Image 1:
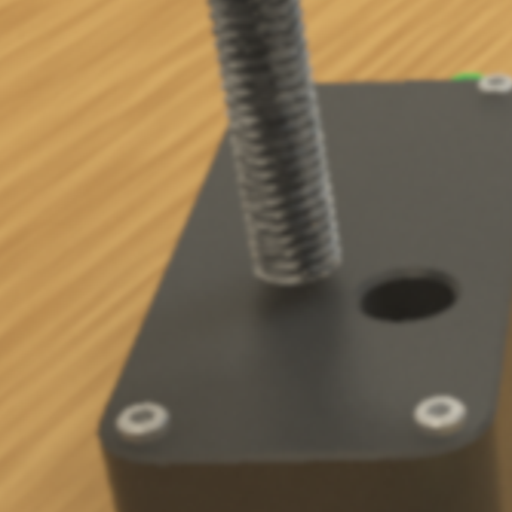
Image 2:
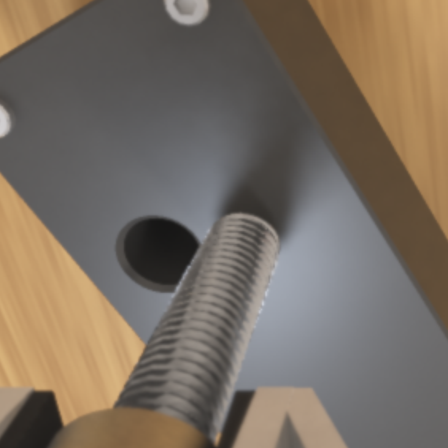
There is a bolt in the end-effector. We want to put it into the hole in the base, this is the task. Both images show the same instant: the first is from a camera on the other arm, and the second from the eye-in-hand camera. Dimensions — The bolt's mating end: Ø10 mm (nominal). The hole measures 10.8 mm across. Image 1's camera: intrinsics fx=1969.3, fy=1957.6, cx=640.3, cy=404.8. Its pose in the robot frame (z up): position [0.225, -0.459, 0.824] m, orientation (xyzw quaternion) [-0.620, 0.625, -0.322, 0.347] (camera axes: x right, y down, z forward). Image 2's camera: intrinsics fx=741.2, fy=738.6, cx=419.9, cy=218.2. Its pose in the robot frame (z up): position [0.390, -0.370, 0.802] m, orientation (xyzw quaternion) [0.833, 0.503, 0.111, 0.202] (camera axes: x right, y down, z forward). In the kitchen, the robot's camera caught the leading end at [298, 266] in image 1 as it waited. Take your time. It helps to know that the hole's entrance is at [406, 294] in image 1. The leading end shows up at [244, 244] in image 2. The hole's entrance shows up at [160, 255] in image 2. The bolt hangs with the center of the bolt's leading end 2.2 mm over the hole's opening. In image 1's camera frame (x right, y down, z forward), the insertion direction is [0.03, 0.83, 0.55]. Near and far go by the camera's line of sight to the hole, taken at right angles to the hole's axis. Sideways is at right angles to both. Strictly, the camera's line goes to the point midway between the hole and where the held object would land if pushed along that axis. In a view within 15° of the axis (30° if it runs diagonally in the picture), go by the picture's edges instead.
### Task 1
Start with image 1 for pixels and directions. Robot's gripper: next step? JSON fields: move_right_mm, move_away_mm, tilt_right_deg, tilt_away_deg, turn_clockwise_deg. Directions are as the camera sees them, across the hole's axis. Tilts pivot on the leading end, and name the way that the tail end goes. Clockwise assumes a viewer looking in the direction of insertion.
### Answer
{"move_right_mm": 11.7, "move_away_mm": -5.5, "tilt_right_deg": 1, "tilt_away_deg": -1, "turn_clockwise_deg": 0}
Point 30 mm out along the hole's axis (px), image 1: [378, 46]
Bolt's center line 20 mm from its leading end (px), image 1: [271, 104]
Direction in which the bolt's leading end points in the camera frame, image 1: [0.05, 0.84, 0.54]
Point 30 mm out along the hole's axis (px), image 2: [63, 399]
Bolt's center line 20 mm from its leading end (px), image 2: [205, 331]
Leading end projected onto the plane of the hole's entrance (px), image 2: [248, 236]
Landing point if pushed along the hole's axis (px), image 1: [300, 283]
